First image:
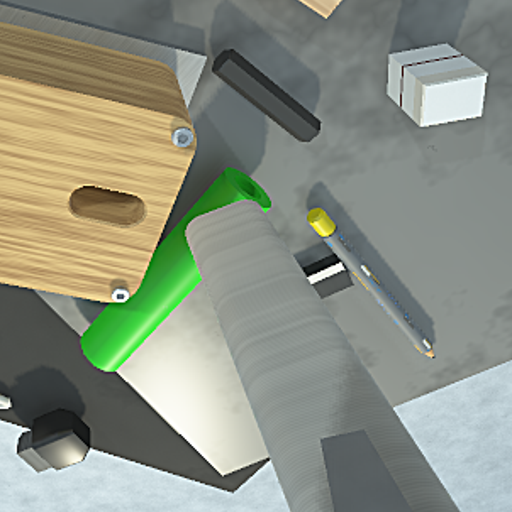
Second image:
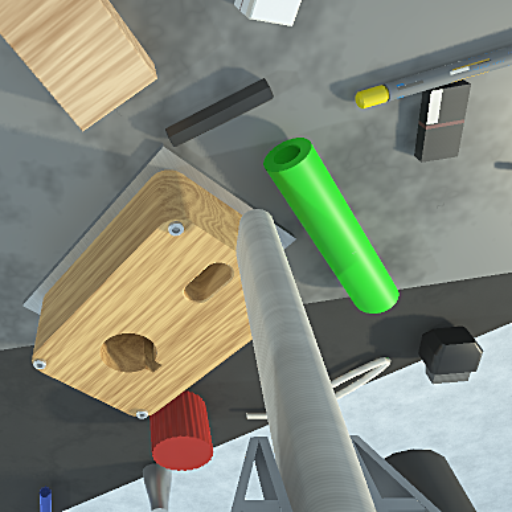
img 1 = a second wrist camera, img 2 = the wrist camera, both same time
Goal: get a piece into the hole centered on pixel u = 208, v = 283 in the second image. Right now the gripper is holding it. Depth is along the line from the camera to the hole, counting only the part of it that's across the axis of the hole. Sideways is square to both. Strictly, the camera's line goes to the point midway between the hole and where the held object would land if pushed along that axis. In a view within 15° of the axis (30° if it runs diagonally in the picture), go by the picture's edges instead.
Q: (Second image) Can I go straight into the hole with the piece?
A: No. Tilt the piece's tail end 4° right and 7° to the far side, pivoting on its tip. Turn it 37° clockwise, as seen from its tail end. Move the piece 21.9 mm left and 25.7 mm to the far side. Then push it straight in.

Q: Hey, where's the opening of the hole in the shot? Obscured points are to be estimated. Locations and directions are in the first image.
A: (107, 207)

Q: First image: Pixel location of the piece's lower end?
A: (224, 224)

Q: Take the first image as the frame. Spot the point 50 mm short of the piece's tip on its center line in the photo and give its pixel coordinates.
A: (282, 338)

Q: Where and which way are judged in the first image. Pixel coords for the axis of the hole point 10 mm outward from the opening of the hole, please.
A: (108, 227)

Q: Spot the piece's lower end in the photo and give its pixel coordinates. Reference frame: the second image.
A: (254, 237)

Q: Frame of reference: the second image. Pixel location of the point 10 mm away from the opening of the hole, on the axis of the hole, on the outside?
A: (211, 300)

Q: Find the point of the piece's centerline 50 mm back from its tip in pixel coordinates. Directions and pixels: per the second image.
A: (279, 332)

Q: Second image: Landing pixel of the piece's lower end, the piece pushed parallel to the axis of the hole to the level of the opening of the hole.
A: (247, 221)

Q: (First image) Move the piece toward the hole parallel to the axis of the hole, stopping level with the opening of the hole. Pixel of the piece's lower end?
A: (217, 204)

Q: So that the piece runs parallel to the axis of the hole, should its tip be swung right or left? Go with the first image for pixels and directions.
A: Right

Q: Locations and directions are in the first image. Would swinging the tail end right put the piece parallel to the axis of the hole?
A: No
